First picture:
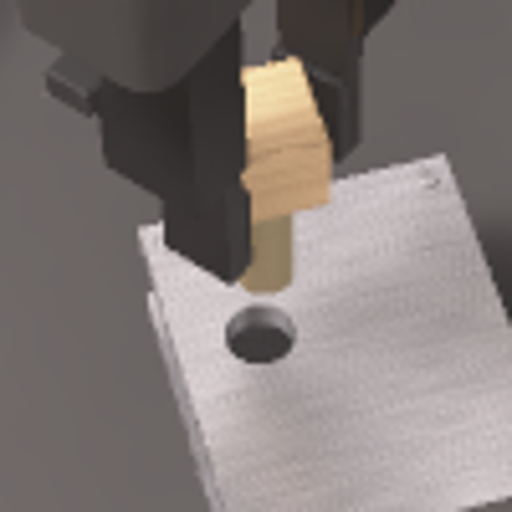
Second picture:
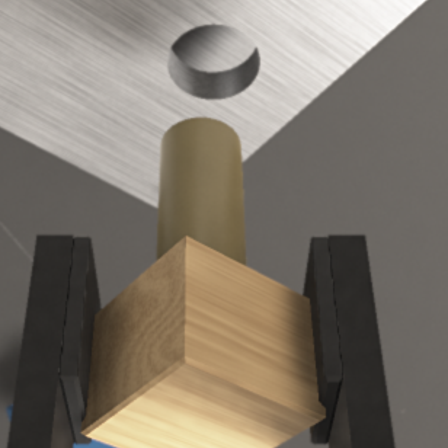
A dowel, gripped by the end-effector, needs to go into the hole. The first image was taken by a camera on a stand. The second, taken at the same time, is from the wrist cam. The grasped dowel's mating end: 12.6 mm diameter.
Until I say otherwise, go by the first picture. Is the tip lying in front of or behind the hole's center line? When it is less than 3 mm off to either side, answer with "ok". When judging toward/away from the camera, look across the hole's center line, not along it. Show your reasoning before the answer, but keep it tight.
The first picture: tip at [264, 270], hole at [260, 334]
The second picture: tip at [200, 148], hole at [213, 63]
Let g be the gap along the axis, d the offset away from the first picture's camera, and s the offset to the right in the first picture
s ≈ 1.5 mm
In the first picture it looks 13.0 mm out along the axis: 0.57 g + 0.82 d = 13.0
In the second picture it looks -2.2 mm across the axis (right is positive): -0.79 d - 0.61 s = -2.2
Solving: g = 20.5 mm, d = 1.6 mm
=> ok
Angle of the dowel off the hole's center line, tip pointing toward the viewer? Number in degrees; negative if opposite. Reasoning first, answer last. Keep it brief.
Tip at [264, 270]
30 mm back along its center line: [262, 178]
If it were straight, that would be at [261, 177]
The difference has a component of 1.0 px toward the viewer
At about 4.14 px/mm, that's 1.0 / 4.14 = 0.2 mm
Its back end leans asin(0.2 / 30) = 0° that way
=> 0
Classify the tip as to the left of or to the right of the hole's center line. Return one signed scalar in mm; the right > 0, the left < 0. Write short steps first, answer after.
Tip at [264, 270], hole at [260, 334]
Gap along the axis ≈ 20.6 mm
Pushed straight in, it lands at [267, 328]
Its miss has a component of 7.1 px to the right
Scale that way ≈ 4.59 px/mm
Offset = 7.1 / 4.59 = 1.5 mm
=> 1.5
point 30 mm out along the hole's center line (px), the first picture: [256, 248]
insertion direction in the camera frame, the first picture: [0.03, 0.38, 0.92]
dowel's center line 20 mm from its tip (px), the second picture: [201, 246]
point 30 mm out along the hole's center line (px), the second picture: [215, 193]
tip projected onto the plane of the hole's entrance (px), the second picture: [200, 62]
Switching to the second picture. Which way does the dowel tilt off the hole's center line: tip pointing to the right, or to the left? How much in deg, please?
0 deg
